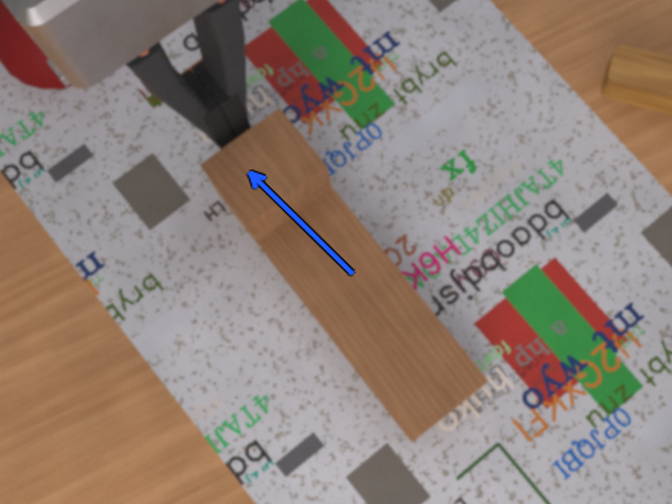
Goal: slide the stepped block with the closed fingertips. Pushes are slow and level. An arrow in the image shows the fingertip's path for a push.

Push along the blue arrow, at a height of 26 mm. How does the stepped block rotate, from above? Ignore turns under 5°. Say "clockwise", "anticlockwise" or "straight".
straight
